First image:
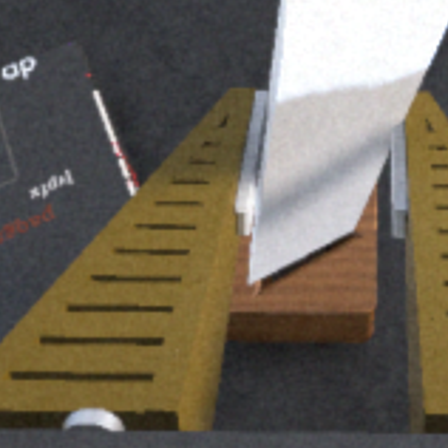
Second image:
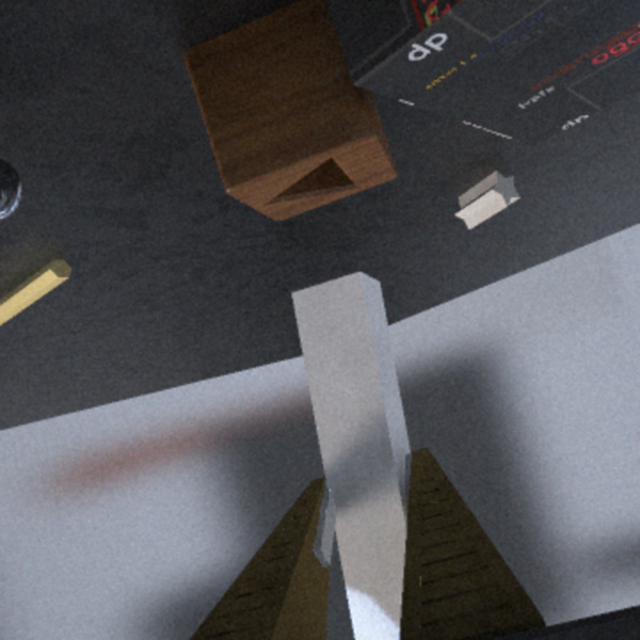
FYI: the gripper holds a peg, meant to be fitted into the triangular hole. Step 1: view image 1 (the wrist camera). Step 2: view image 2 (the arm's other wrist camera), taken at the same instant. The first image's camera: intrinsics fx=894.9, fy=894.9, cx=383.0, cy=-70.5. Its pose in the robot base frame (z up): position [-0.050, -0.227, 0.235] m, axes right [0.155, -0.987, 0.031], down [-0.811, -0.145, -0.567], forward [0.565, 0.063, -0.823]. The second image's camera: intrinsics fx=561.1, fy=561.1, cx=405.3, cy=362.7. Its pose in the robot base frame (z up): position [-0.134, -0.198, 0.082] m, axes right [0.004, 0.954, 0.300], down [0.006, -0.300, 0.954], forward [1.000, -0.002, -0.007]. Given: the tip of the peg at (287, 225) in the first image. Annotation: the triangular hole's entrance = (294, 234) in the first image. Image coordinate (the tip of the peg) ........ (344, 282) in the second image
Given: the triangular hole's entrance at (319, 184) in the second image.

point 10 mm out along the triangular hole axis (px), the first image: (291, 221)
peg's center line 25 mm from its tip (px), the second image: (362, 386)
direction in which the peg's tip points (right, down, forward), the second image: [-0.18, -0.98, -0.02]
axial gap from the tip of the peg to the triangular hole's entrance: 26.0 mm
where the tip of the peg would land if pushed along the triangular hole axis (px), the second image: (311, 178)
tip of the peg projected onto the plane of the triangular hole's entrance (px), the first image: (294, 261)
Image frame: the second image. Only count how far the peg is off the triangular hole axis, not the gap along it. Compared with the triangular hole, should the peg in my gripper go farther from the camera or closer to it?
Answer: It should go farther from the camera.
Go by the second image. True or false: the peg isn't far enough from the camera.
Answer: True
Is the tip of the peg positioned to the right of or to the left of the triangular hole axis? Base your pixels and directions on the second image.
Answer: left
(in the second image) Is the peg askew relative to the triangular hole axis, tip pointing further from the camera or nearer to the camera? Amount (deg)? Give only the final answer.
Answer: nearer, 2°
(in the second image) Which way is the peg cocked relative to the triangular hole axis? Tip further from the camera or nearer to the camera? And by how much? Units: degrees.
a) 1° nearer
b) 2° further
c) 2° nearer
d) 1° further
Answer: c
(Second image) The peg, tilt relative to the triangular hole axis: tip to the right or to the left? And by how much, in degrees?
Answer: right, 7°
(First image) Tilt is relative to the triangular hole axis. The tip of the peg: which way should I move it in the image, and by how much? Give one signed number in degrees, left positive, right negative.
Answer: -7°
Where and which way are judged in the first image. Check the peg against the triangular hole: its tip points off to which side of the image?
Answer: Left
